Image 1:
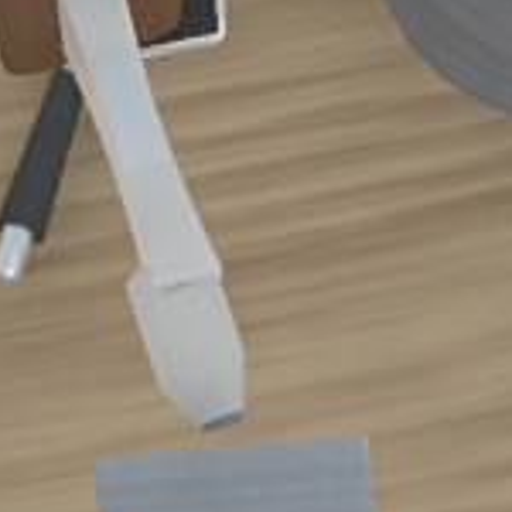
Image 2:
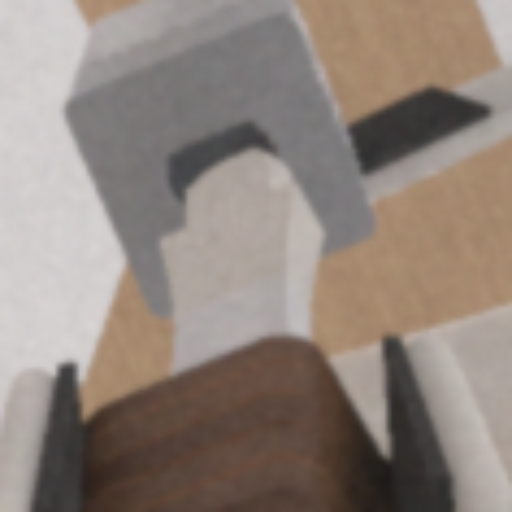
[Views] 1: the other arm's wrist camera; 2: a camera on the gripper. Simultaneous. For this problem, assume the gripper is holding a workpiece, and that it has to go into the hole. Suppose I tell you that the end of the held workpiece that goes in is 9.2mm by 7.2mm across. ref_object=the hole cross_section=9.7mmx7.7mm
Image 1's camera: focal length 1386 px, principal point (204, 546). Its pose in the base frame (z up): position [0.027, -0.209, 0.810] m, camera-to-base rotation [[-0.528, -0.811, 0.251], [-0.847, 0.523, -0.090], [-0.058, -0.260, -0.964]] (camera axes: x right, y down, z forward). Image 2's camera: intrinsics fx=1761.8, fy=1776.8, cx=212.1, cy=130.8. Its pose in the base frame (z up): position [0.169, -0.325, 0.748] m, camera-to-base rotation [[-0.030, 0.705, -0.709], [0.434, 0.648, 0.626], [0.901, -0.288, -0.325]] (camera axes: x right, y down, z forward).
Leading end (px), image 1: (227, 420)
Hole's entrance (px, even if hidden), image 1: (230, 456)
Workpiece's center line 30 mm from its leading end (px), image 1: (120, 100)
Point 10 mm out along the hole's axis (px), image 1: (220, 340)
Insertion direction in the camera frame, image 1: [0.08, 1.00, -0.01]
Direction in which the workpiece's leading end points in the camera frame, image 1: [0.31, 0.94, -0.13]
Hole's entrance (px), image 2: (221, 168)
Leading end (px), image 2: (241, 169)
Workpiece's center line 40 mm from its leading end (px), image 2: (243, 475)
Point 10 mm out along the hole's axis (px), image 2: (222, 200)
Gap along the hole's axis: 2.9 mm
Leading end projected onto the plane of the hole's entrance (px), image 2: (240, 161)
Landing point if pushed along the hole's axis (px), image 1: (230, 454)

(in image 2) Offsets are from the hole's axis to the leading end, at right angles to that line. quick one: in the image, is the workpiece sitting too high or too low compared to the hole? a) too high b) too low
a

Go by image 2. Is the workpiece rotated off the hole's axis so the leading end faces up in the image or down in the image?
Up

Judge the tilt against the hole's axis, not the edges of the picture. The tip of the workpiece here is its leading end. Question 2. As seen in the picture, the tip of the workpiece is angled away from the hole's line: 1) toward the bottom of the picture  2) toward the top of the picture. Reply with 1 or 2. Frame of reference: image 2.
2

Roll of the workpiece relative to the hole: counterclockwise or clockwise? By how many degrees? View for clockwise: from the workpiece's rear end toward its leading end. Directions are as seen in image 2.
Counterclockwise, 5°

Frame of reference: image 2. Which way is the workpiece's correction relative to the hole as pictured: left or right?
Left

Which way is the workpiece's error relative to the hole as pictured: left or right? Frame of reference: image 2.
Right

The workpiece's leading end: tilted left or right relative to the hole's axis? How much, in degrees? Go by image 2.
Right, 1°

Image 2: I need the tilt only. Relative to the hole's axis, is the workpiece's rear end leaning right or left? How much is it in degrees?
Left, 1°
